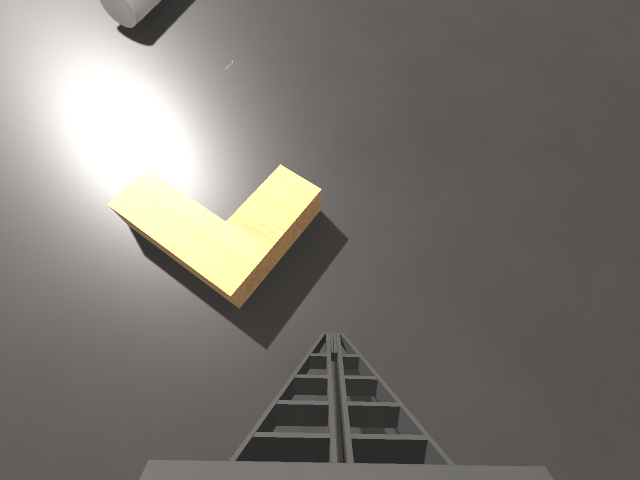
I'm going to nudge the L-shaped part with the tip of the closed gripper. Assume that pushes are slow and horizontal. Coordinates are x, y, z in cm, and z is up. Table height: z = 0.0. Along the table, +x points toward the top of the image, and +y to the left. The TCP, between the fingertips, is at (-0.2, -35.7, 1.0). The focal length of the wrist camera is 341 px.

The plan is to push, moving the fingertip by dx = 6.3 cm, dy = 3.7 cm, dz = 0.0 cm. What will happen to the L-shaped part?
It slides, and turns counterclockwise by about 10° (seen from above).

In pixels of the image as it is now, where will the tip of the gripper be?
(265, 223)
